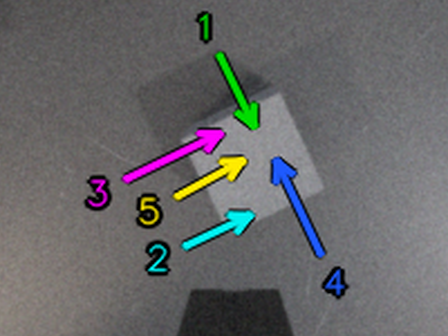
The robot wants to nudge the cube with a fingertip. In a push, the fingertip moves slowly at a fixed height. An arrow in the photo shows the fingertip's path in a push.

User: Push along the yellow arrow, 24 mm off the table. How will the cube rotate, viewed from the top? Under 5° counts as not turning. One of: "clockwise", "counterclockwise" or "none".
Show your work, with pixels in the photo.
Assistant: The push goes from (177, 196) to (242, 161).
In the photo, it goes mostly right.
The center of mass is at (252, 155).
The push's line passes through the center of mass.
Pushing right, through the center of mass, slides it with almost no turn.
Answer: none
